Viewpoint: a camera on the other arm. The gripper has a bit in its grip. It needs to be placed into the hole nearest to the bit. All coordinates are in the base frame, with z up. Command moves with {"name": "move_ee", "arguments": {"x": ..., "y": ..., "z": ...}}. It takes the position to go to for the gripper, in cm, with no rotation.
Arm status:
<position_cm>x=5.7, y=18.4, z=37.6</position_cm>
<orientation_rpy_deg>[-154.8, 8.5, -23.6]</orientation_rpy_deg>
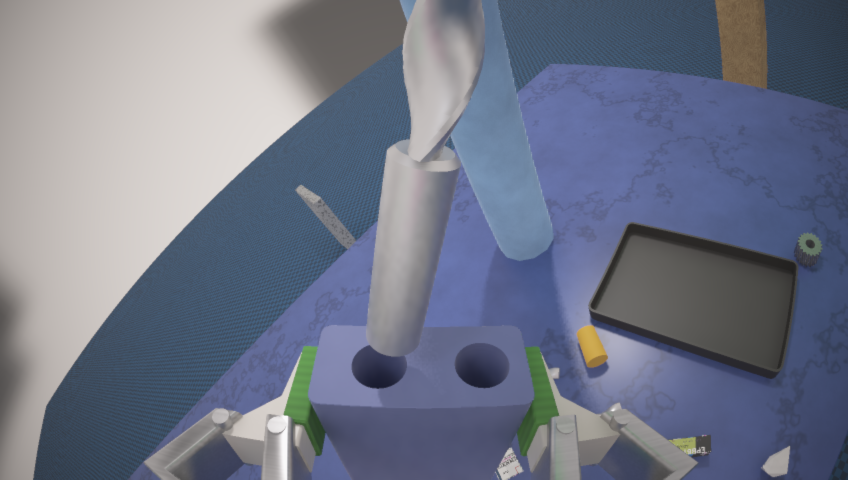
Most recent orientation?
[-154.8, 8.5, -23.6]
